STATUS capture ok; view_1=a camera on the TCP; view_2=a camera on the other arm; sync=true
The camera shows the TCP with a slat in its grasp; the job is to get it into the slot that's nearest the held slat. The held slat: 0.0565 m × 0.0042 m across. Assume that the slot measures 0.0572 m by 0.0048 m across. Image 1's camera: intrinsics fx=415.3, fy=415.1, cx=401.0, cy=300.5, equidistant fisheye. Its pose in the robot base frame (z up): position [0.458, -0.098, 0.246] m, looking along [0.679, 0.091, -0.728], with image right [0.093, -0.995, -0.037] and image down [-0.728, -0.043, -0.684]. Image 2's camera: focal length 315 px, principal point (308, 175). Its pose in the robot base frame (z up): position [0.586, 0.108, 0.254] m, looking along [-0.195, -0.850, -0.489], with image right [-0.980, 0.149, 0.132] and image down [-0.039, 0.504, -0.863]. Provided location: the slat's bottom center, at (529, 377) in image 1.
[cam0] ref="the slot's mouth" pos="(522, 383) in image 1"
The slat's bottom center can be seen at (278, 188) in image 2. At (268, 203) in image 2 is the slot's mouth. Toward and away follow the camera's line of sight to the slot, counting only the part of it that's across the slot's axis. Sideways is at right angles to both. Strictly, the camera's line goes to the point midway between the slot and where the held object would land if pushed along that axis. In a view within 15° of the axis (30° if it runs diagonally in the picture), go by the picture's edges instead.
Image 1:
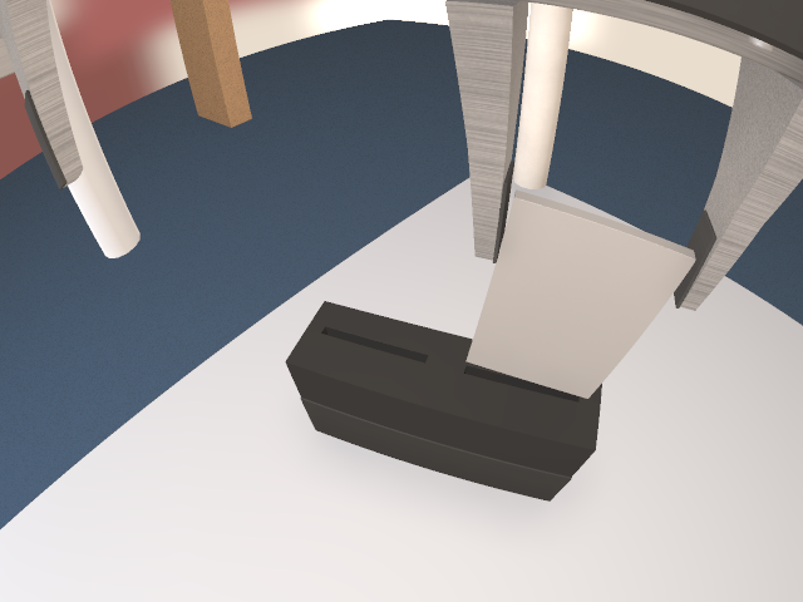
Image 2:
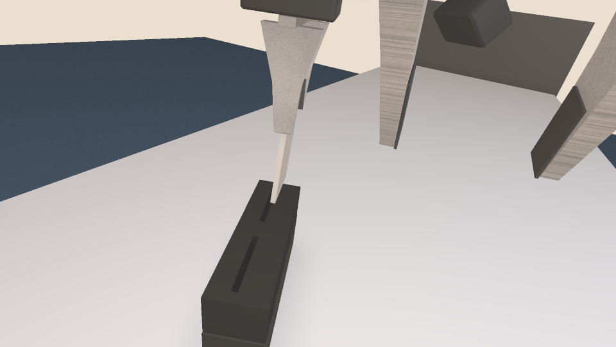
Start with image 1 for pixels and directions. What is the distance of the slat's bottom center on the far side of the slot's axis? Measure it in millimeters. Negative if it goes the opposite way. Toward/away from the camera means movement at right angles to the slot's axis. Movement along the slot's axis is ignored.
-7.7

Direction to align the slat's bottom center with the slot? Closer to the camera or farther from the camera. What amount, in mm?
Farther, 7.7 mm

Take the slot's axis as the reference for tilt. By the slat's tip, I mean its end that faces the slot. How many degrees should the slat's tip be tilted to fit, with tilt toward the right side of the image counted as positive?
6°

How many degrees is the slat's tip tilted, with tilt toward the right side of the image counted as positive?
-6°

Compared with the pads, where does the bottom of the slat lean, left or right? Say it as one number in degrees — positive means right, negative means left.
-5

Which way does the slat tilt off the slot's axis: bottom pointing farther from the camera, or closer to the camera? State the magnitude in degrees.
Farther, 2°

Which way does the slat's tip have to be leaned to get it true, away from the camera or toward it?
Toward
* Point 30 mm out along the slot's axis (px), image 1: (536, 345)
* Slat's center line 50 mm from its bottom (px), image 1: (569, 304)
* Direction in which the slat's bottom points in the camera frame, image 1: [-0.04, 0.63, 0.78]
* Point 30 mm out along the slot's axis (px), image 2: (271, 176)
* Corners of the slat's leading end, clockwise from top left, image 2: (281, 176), (285, 176), (275, 203), (270, 202)
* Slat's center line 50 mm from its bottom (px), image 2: (287, 137)
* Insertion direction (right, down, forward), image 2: [-0.13, 0.86, 0.49]
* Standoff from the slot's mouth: 17.8 mm
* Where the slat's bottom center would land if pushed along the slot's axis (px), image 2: (277, 204)
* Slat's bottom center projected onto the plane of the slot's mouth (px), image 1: (521, 397)

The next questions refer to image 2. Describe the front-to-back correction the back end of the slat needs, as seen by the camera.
Leaning toward the camera

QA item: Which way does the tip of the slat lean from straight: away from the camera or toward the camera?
The tip leans 5° toward the camera.
